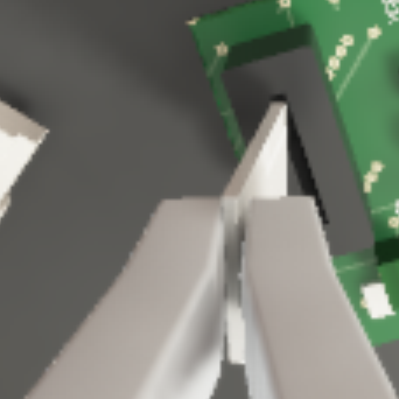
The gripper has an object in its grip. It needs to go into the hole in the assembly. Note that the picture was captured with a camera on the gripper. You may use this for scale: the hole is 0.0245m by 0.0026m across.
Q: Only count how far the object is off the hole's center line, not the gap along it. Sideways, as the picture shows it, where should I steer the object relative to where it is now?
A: Further right
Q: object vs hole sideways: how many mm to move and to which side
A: 3.0 mm, right
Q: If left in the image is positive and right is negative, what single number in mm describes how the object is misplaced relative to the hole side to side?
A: +3.0 mm
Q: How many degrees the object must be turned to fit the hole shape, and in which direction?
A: 17° counterclockwise
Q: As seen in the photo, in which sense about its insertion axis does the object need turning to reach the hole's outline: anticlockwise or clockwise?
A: anticlockwise
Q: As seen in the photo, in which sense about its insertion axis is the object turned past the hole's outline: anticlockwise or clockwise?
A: clockwise
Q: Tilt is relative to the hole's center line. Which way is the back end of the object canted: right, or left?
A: It's canted left.
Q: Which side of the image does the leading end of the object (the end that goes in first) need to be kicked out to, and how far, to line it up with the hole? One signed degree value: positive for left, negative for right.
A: 9°
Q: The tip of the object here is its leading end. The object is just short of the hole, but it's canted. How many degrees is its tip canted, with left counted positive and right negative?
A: -9°
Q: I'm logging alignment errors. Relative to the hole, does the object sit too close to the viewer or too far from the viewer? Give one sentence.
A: It sits too far from the viewer.
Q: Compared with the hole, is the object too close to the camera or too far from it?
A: Too far
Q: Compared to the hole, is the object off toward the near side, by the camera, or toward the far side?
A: Toward the far side, 1.0 mm.
